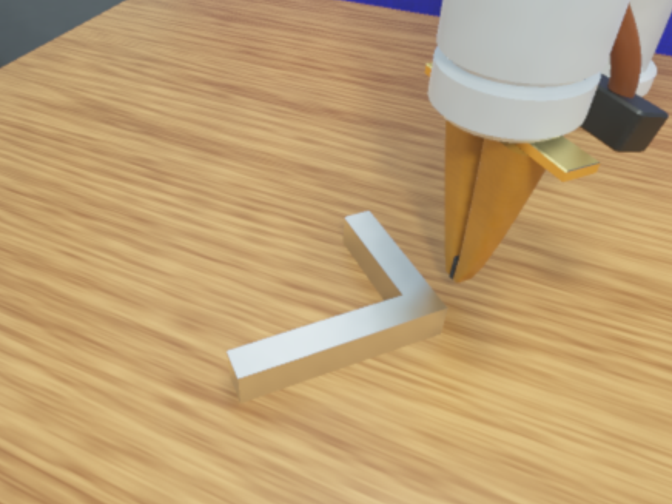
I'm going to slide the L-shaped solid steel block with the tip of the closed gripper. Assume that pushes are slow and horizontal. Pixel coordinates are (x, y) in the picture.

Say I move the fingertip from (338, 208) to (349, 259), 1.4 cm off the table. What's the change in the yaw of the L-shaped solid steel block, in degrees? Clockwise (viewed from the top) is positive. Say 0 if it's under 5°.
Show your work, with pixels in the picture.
In the picture, it goes mostly down.
The center of mass is at (357, 309).
The push's line passes through the center of mass.
Pushing down, through the center of mass, slides it with almost no turn.
Answer: 0
